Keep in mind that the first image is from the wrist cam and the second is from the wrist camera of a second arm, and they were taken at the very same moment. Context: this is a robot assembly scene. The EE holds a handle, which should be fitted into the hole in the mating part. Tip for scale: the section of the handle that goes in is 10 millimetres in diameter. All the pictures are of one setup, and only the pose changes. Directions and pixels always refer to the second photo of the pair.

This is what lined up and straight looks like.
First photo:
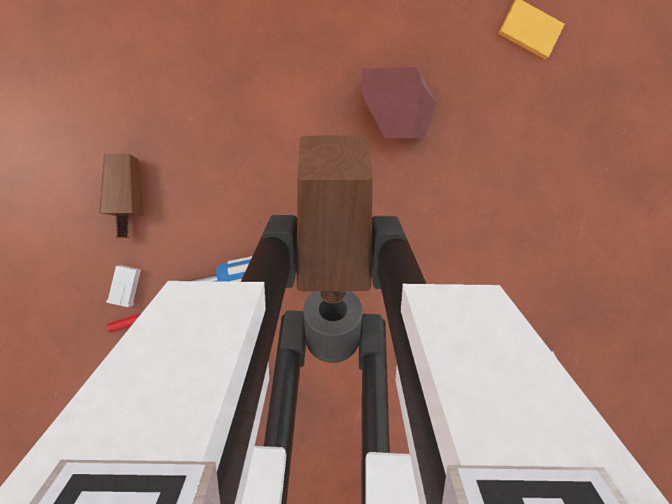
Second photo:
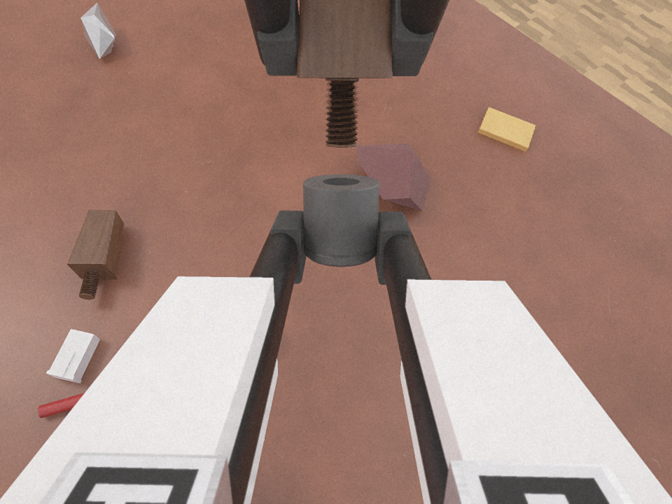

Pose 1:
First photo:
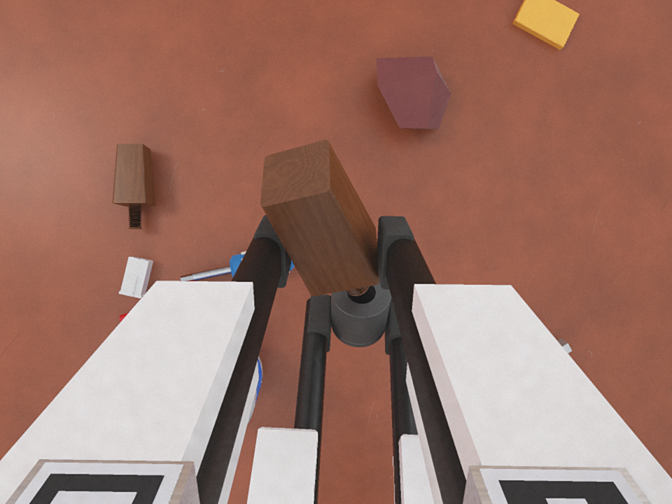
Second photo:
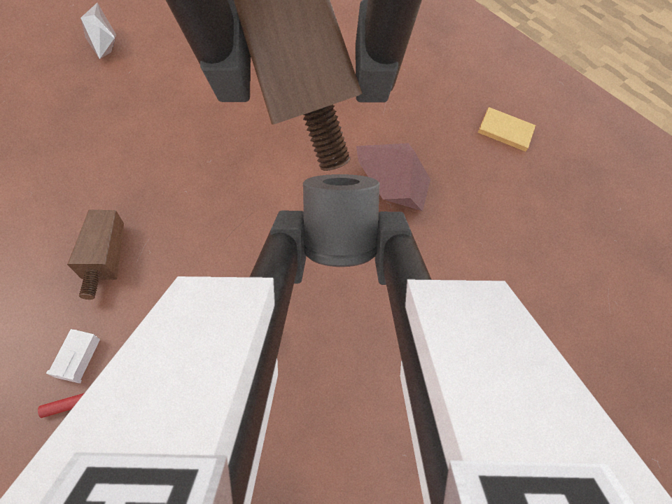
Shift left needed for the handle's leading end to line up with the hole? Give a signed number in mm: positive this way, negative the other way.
-1.8
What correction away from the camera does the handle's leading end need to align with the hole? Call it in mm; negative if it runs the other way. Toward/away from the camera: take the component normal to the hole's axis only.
0.8
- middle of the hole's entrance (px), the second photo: (341, 181)
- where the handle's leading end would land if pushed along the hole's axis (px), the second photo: (335, 182)

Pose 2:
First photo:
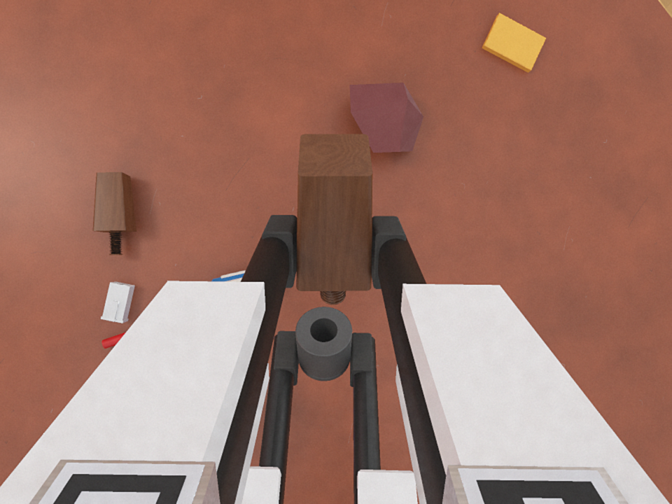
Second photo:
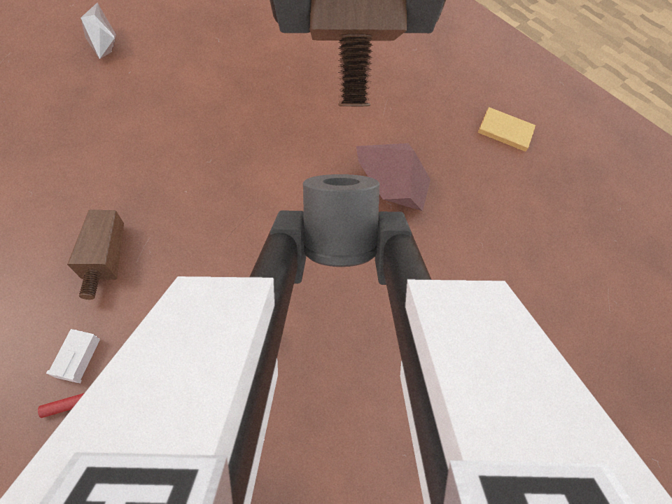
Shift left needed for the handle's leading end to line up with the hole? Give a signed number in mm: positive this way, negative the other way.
3.6
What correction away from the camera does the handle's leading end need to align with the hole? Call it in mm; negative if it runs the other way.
-2.2
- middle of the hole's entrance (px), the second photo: (341, 181)
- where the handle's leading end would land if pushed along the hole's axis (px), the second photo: (352, 180)

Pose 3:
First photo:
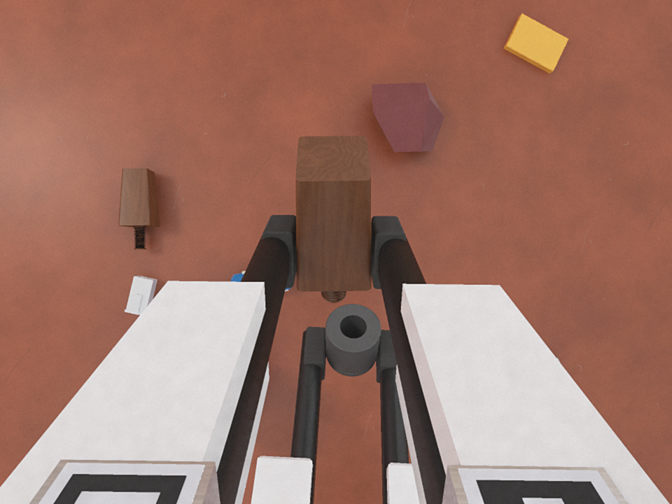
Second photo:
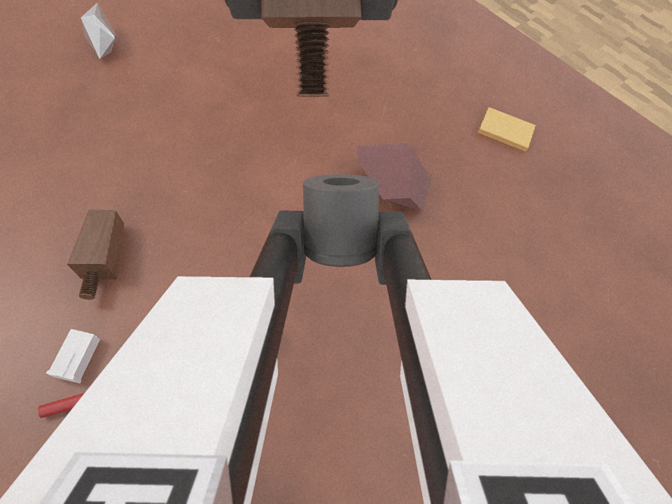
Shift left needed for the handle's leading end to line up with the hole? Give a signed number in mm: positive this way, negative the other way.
-8.4
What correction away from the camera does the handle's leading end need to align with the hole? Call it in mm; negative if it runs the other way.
0.3
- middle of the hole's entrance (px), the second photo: (341, 181)
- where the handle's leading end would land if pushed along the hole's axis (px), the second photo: (314, 181)

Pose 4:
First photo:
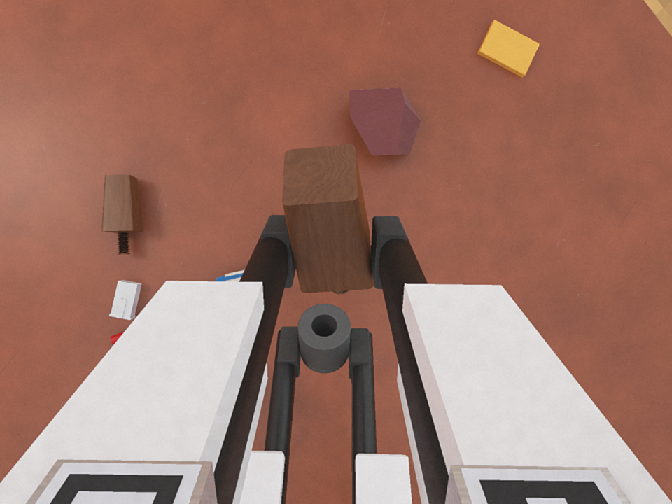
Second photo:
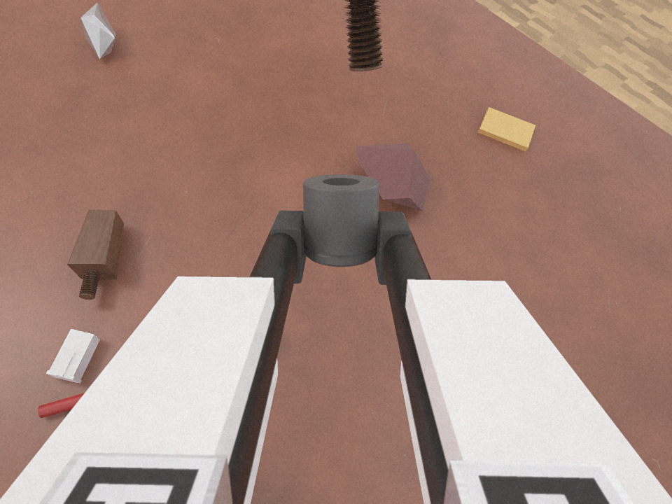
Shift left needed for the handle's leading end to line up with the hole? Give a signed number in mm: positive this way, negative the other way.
6.6
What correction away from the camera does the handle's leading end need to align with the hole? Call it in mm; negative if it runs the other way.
0.5
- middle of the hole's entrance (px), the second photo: (341, 181)
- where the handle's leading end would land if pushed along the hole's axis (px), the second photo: (362, 182)
